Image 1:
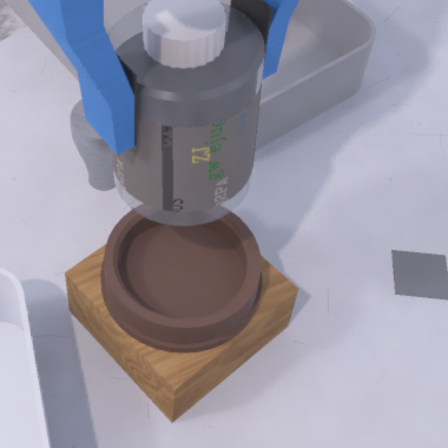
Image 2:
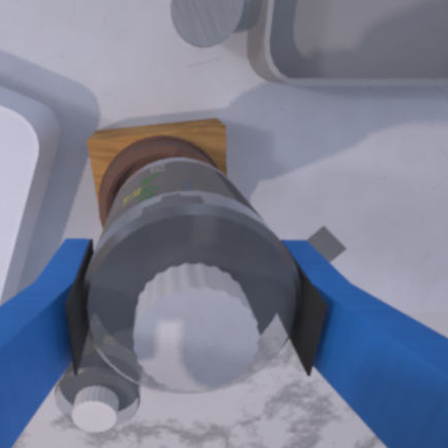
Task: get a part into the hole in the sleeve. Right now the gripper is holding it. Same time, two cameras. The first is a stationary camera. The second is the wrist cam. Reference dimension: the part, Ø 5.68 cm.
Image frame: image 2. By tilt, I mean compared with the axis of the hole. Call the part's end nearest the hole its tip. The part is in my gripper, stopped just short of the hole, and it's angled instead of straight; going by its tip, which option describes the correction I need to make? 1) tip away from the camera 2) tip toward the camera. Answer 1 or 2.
2
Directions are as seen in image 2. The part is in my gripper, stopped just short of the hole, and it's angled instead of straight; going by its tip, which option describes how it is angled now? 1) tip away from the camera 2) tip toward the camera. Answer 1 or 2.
1
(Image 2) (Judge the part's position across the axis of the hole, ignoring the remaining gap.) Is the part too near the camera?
Yes
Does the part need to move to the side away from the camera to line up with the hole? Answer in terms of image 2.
Yes
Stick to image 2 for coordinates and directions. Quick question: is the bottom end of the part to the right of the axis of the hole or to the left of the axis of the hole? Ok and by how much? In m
Right, 0.0065 m
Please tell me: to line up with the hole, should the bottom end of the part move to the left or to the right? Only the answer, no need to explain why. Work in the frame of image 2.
Left
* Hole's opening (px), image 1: [182, 257]
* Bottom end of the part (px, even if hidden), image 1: [182, 175]
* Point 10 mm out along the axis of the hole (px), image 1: [183, 245]
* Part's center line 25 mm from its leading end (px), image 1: [182, 132]
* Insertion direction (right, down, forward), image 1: [0.02, 0.63, 0.78]
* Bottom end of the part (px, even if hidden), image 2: [177, 224]
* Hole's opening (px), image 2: [162, 211]
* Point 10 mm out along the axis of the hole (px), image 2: [163, 217]
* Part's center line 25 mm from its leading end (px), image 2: [180, 246]
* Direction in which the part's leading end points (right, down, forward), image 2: [0.00, -0.39, 0.92]
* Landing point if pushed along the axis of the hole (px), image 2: [173, 192]
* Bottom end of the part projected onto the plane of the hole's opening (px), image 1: [178, 236]
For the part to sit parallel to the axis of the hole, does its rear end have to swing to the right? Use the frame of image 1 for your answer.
Yes
